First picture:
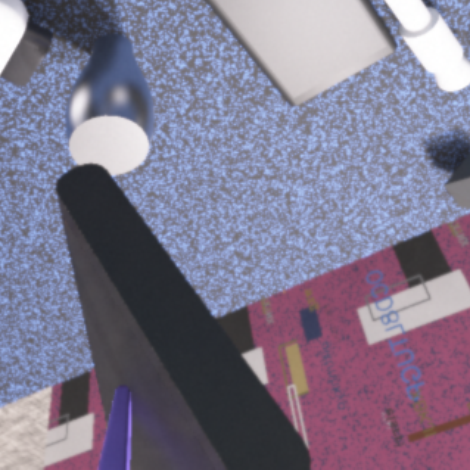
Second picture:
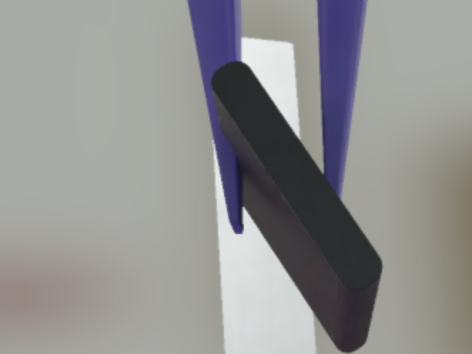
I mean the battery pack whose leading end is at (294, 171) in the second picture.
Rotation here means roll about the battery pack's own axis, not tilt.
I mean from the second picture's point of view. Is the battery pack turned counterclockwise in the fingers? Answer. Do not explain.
Yes
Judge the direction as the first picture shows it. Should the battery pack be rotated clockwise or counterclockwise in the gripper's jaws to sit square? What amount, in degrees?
31° clockwise
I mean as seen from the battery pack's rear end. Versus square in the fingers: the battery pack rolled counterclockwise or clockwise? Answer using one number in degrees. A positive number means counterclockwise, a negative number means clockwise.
-31
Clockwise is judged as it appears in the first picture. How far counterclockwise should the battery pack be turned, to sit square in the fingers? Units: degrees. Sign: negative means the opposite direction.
-31
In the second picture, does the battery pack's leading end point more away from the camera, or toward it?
Toward
